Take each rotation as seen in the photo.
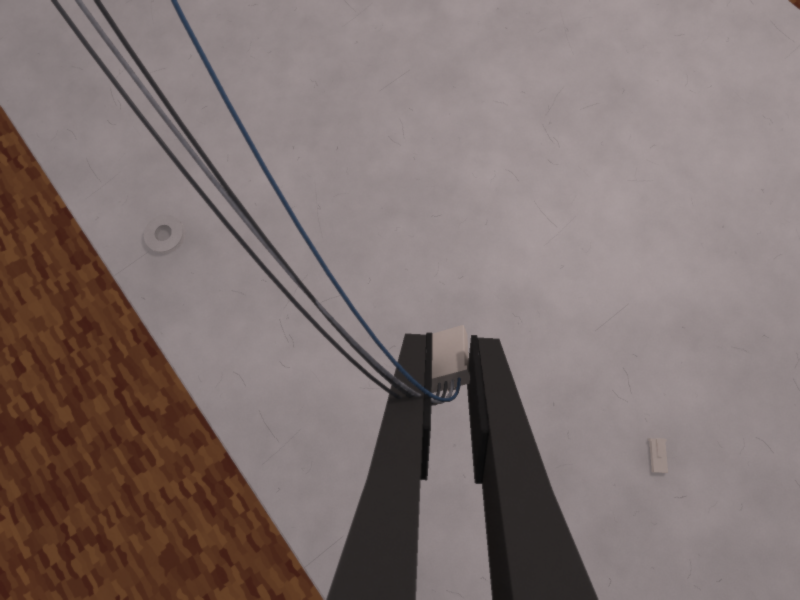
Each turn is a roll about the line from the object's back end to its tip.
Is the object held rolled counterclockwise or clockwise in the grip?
counterclockwise
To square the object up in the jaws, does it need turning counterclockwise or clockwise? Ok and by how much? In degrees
clockwise, 23 degrees
